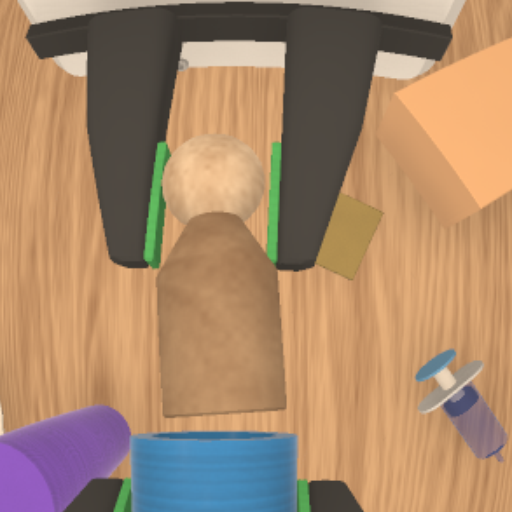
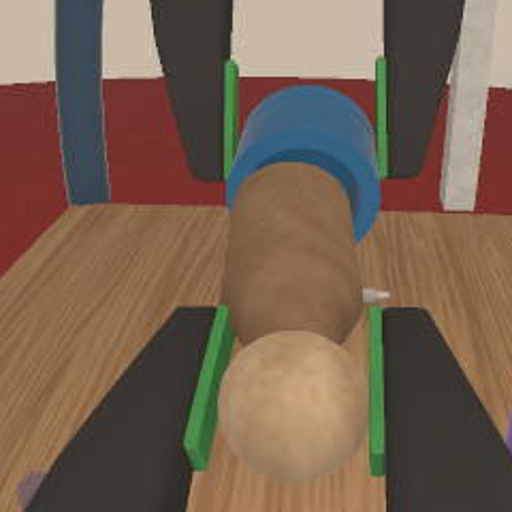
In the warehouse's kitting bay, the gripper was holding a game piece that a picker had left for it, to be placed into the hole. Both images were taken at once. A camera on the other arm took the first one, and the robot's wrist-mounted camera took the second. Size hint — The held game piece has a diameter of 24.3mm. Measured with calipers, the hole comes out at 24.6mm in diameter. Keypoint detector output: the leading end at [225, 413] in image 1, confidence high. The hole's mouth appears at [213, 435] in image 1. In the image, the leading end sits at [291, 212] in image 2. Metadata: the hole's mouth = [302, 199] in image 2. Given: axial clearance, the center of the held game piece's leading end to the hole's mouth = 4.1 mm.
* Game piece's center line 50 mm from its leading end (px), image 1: [213, 179]
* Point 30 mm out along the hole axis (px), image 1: [214, 284]
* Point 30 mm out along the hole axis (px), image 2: [294, 295]
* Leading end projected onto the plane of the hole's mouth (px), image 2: [292, 201]
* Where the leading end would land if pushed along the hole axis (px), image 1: [225, 435]
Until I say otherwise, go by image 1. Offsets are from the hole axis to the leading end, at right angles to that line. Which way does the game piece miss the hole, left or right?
right
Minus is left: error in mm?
2 mm
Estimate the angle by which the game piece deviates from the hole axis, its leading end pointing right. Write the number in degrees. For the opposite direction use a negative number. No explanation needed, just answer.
4
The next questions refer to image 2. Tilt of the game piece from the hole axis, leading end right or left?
Left
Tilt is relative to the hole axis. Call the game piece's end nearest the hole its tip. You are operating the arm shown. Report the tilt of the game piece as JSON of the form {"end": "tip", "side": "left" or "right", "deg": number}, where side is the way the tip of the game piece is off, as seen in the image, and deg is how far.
{"end": "tip", "side": "left", "deg": 4}
